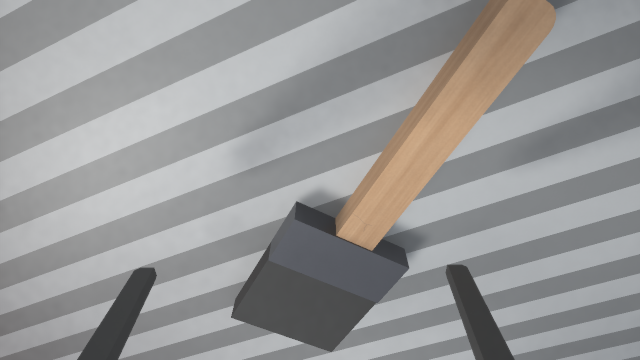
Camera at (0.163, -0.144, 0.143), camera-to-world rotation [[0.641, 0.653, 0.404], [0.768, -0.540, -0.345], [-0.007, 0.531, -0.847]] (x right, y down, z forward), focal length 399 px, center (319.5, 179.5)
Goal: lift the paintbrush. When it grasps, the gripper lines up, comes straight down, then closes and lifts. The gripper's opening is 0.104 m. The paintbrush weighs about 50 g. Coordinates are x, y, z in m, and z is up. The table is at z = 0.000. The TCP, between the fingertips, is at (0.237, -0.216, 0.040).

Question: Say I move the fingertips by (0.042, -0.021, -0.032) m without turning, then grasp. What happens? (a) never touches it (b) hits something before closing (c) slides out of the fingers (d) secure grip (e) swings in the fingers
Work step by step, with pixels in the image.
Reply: Open fingertips: (222, 292) and (436, 290)
Their height above the table: 0.008 m
Way in: clear.
The fingers overlap it by 0.005 m from their tips.
Width at the pads: 0.065 m
Once gripped, the pads press on it about 25° from head-on.
Weight: about 50 g
Center of mass: (350, 238), 0.033 m horizontally from the middle of where it's gripped
The pads can hold that.
Answer: d

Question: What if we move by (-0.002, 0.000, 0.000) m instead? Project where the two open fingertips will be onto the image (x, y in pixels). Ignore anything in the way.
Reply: (151, 268) and (443, 265)

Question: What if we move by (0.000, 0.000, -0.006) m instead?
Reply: (161, 260) and (442, 257)
